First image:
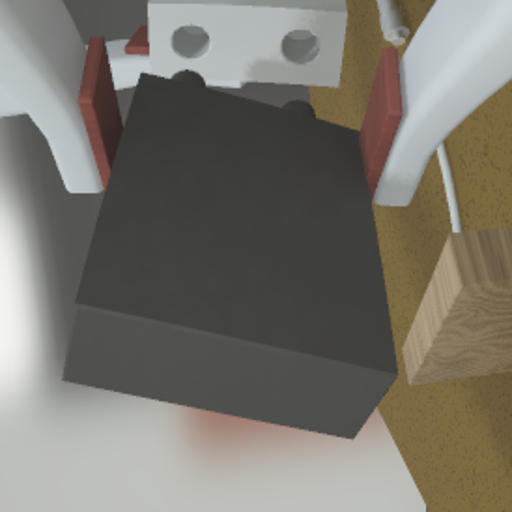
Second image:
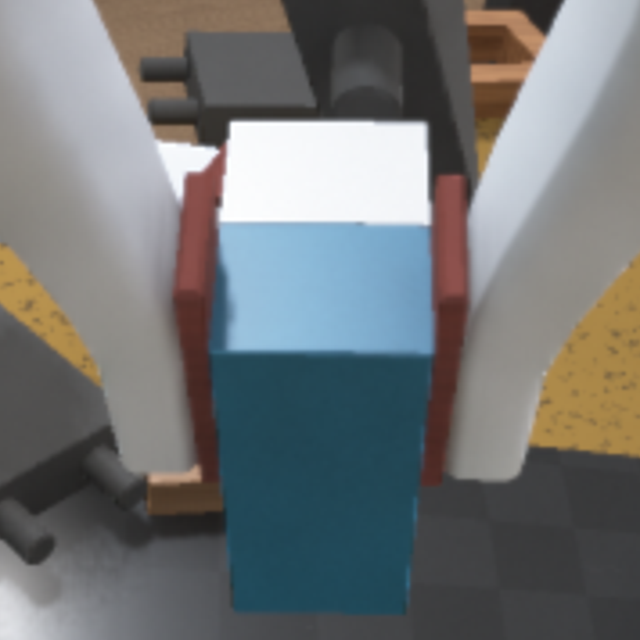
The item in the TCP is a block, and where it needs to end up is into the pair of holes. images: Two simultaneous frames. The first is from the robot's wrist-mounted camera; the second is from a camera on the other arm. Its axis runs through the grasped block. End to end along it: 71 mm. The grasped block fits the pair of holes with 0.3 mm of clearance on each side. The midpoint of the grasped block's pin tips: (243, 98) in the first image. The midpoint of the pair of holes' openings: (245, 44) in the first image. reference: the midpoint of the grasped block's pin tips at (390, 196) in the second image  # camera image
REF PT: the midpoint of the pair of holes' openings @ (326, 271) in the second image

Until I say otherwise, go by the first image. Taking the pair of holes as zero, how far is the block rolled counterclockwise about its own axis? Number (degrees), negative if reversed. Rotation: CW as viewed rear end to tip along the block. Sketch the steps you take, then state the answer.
Across its tip, its midline runs from (170, 80) to (313, 118)
Matched to the pair of holes, that would run from (168, 96) to (317, 102)
So it's rolled about 15° clockwise
Final answer: -15
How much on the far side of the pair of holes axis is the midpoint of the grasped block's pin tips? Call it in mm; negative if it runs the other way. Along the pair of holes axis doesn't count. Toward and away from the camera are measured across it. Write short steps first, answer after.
The first image: tip at (243, 98), pair of holes at (245, 44)
The second image: tip at (390, 196), pair of holes at (326, 271)
Let g be the gap along the axis, d the offset away from the first image's camera, and s the offset to the right in the first image
s ≈ 0.5 mm
In the first image it looks 10.8 mm out along the axis: 0.42 g + 0.91 d = 10.8
In the second image it looks 8.4 mm out along the axis: 0.71 g + 0.05 d - 0.7 s = 8.4
Solving: g = 11.9 mm, d = 6.4 mm
Final answer: 6.4
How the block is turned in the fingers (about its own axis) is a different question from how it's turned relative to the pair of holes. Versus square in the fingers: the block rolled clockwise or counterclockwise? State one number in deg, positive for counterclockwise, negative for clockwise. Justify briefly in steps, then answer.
Across its tip, its midline runs from (170, 80) to (313, 118)
Square in the fingers, that would run from (168, 96) to (317, 102)
So it's rolled about 15° clockwise
Final answer: -15
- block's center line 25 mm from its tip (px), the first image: (238, 169)
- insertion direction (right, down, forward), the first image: [0.04, -0.77, 0.64]
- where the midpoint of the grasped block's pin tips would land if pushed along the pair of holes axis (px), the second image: (391, 274)
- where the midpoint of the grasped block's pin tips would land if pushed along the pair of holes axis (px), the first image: (245, 72)
